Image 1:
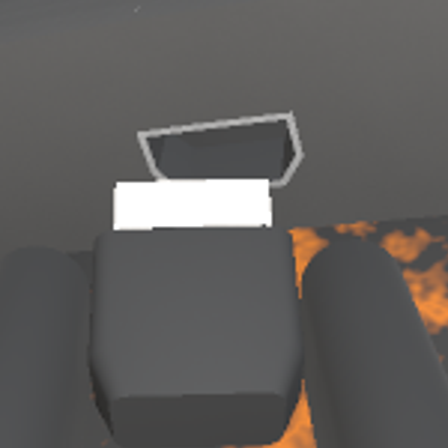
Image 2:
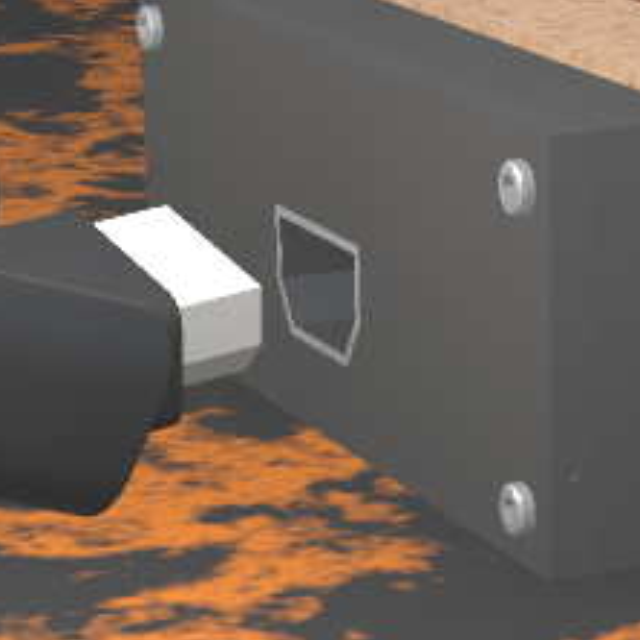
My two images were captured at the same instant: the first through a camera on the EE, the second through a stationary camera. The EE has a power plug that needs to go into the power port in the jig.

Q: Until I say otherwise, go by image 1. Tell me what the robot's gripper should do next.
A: Tilt the power plug's tail end 8.4 deg left and 2.5 deg to the near side, pivoting on its leading end. Turn it 13.8 deg counterclockwise, as seen from its tail end. Move the power plug 3.2 mm right and 1.4 mm to the near side. Then slide it straight in.
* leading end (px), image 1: (192, 206)
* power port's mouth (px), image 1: (224, 157)
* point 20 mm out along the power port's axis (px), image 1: (208, 254)
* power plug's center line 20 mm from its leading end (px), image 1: (195, 320)
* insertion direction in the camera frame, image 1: [0.11, -0.77, 0.63]
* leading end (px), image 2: (215, 292)
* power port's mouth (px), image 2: (317, 287)
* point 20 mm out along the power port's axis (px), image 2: (134, 309)
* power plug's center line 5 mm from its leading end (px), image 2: (172, 303)
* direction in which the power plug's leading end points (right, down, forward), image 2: [0.88, -0.29, 0.39]
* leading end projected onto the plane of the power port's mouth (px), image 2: (305, 281)
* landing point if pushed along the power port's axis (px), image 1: (201, 160)

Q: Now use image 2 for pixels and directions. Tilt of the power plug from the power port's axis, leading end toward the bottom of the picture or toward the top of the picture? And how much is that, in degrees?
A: 6.9 deg up
